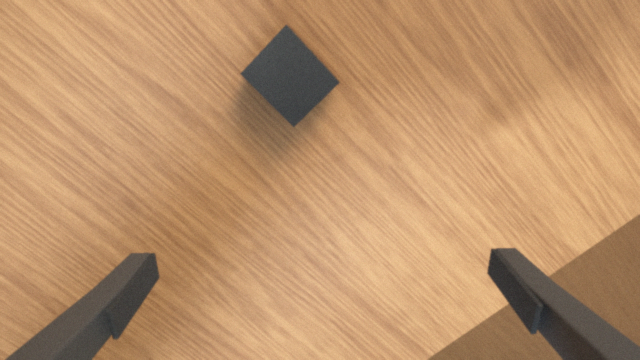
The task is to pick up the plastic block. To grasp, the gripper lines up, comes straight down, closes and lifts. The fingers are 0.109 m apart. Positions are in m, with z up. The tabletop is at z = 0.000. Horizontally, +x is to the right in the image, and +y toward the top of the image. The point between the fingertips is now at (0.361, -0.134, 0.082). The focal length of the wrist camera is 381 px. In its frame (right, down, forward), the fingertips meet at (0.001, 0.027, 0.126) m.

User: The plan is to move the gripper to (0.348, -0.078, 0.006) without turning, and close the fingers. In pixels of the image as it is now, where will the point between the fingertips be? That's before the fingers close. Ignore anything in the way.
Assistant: (292, 69)

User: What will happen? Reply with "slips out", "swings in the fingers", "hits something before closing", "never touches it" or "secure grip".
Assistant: secure grip

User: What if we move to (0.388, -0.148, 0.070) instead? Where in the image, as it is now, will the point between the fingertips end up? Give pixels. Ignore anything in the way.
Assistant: (394, 276)

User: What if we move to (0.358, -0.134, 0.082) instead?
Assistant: (313, 262)
